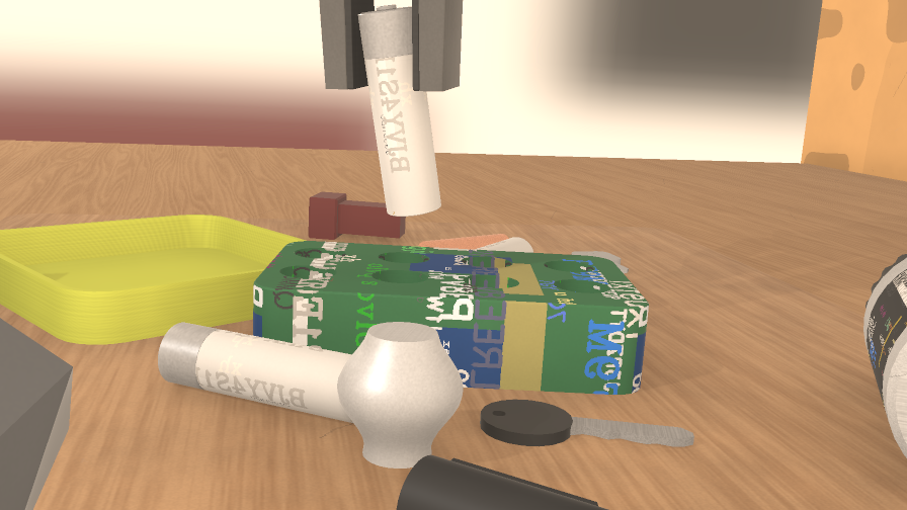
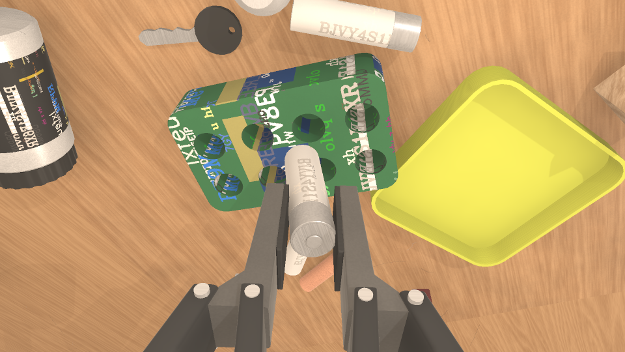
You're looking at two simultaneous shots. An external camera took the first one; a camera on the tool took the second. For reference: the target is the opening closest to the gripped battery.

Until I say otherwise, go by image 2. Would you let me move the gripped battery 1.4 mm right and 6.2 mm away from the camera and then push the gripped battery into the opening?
No. That move goes the wrong way. Tilt the gripped battery's back end 8° left and 8° away from the camera, pivoting on its leading end. Shift the gripped battery 1.4 mm right and 6.2 mm towards the camera. Then slide it straight in.
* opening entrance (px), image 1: (400, 276)
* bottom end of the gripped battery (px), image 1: (414, 209)
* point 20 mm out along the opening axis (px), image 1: (402, 217)
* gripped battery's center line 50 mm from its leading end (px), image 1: (393, 58)
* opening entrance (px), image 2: (308, 128)
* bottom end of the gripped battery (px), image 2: (301, 159)
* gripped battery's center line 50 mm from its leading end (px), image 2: (310, 217)
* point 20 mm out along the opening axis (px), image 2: (306, 148)
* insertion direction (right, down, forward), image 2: [0.06, -0.62, 0.78]
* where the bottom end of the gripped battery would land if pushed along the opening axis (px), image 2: (304, 137)
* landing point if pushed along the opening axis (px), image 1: (411, 273)
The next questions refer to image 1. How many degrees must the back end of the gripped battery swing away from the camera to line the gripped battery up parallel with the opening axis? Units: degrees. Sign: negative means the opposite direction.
5
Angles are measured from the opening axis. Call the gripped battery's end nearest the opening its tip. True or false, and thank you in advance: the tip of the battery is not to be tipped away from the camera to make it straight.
True
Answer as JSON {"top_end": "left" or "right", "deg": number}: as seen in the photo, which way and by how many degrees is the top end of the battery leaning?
{"top_end": "left", "deg": 10}
